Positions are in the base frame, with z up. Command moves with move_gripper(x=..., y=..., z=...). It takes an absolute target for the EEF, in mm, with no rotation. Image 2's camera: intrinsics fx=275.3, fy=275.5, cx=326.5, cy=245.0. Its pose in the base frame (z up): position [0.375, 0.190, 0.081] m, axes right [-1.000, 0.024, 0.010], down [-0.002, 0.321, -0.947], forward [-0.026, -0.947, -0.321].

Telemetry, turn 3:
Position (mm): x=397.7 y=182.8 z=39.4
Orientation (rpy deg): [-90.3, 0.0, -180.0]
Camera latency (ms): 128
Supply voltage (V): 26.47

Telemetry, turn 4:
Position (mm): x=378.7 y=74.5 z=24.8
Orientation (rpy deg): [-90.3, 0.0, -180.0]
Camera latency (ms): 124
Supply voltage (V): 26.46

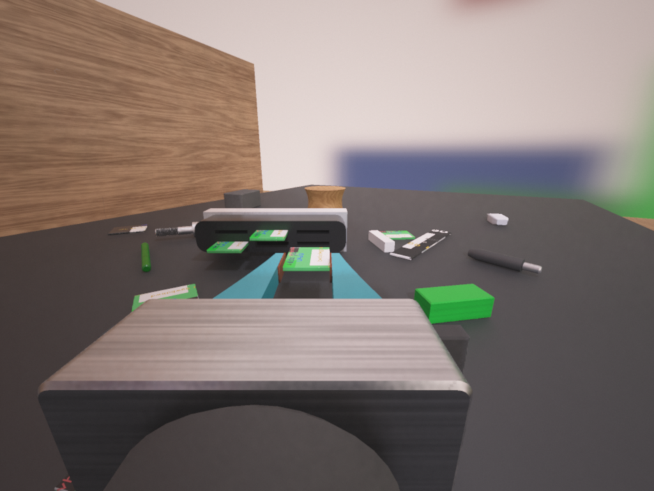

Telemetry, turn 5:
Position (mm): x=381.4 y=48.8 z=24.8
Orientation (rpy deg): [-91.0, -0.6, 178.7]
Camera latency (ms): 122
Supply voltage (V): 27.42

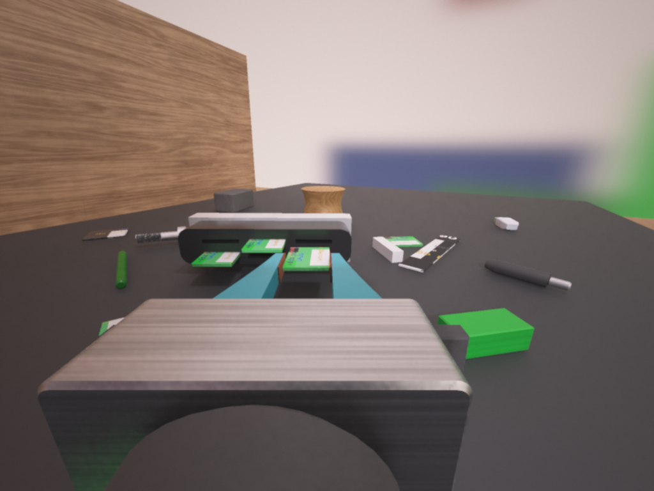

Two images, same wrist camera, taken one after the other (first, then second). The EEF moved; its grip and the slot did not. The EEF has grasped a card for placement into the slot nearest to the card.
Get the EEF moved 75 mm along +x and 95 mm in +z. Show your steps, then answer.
Now at x=381.4 y=48.8 z=24.8
Move by x=75.0 y=0.0 z=95.0
x: 381.4 + 75.0 = 456.4
y: 48.8 + 0.0 = 48.8
z: 24.8 + 95.0 = 119.8
Final answer: move_gripper(x=456.4, y=48.8, z=119.8)
